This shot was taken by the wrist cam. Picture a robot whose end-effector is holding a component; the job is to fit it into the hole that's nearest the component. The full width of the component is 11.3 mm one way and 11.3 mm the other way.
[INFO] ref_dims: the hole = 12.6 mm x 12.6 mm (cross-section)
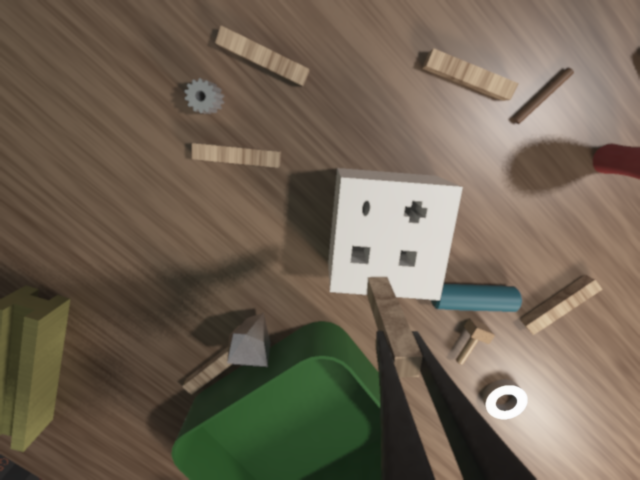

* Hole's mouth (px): [360, 255]
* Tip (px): [376, 285]
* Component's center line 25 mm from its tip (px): [386, 311]
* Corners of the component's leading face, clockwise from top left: [367, 276], [387, 276], [385, 293], [366, 293]
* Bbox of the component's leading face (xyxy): [366, 276, 387, 293]
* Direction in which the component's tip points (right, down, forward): [-0.04, -0.44, 0.90]
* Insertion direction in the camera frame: [0.02, -0.31, 0.95]
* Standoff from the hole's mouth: 41.7 mm
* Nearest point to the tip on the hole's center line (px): [368, 279]
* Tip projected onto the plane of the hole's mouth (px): [367, 259]
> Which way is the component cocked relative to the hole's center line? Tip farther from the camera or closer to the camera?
Closer
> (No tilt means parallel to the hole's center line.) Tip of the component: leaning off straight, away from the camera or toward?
Toward
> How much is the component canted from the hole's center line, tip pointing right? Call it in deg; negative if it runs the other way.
-1
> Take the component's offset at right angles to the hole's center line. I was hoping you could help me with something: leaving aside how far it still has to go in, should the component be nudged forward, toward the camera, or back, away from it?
forward
